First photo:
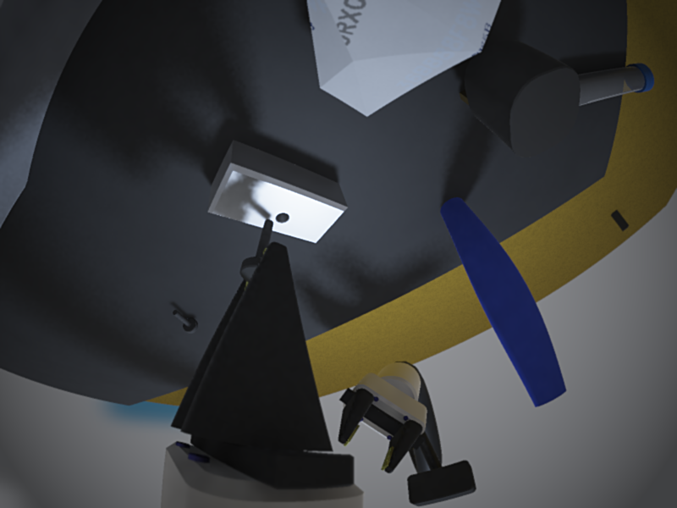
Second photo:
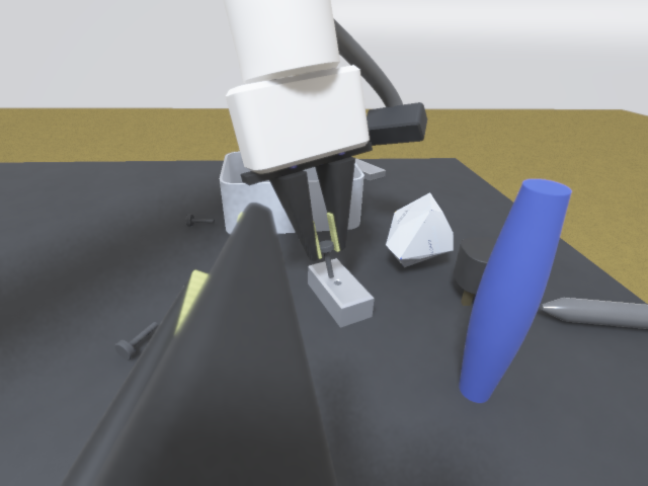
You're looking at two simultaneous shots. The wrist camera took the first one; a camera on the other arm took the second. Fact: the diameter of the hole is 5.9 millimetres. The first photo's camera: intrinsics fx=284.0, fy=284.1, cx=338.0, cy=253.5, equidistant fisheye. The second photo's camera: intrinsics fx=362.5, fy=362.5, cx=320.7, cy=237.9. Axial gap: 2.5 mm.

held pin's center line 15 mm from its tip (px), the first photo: [262, 249]
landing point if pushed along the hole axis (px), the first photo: [268, 218]
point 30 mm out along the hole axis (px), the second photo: [339, 248]
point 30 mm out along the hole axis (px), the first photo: [291, 275]
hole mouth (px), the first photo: [282, 218]
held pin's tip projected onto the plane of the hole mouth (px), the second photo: [331, 279]

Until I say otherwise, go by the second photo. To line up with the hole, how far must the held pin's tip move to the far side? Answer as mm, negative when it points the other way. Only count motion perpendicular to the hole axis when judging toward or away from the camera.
-3.4

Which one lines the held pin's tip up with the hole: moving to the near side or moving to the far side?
near side
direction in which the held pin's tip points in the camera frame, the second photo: [0.18, 0.91, 0.37]
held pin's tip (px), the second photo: [331, 276]

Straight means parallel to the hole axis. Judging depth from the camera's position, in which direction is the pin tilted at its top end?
Away from the camera's position
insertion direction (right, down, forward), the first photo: [-0.23, -0.78, 0.58]
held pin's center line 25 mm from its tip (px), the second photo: [325, 247]
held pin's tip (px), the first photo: [269, 222]
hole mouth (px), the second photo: [337, 282]

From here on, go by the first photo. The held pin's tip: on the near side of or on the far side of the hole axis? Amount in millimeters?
near side, 0.7 mm
